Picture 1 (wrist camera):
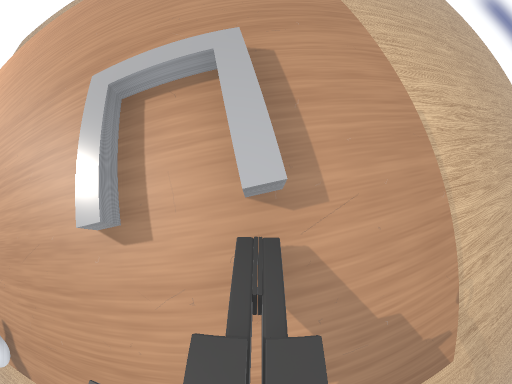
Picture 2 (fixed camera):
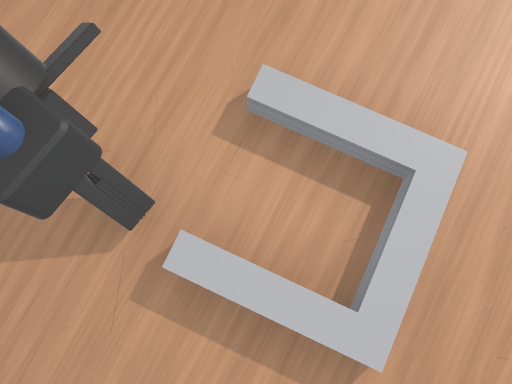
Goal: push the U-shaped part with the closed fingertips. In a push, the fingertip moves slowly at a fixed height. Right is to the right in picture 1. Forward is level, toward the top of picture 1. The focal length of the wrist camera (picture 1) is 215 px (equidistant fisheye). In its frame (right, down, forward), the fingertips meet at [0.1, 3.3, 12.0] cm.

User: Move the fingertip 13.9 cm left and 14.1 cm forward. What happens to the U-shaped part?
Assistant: It slides, and turns clockwise by about 20° (seen from above).

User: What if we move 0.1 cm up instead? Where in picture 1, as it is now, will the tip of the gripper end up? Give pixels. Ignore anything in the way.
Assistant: [258, 249]

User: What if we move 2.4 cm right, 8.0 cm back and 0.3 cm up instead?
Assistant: [296, 370]
